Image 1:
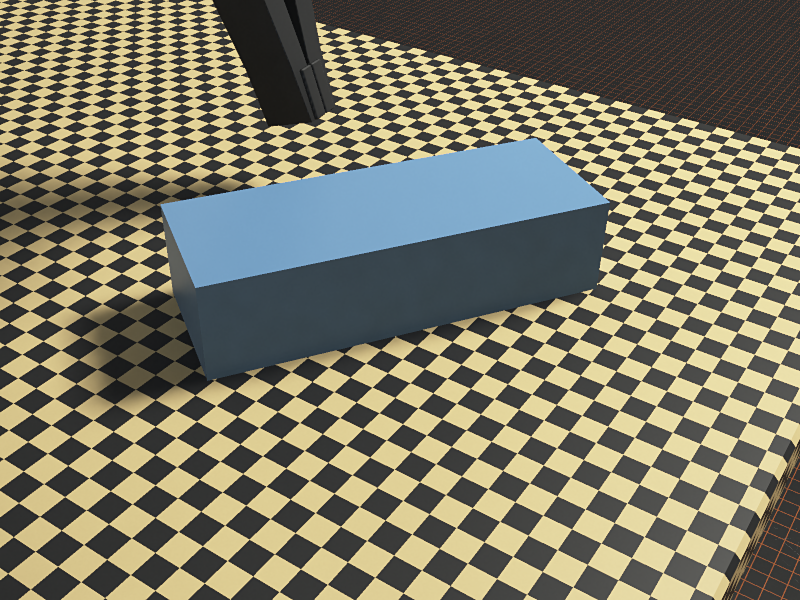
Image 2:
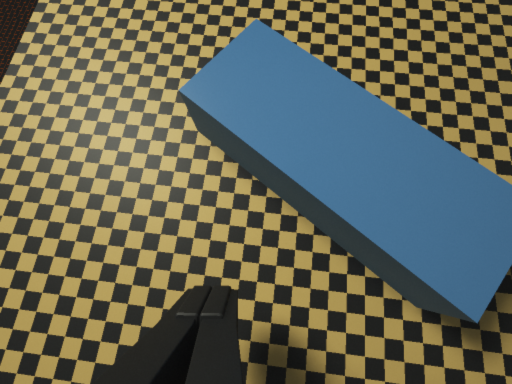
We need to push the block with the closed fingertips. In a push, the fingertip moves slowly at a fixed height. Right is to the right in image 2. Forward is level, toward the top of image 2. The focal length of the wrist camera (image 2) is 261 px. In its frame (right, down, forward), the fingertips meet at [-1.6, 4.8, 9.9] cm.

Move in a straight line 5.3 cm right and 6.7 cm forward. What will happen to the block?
It slides along with almost no turn.
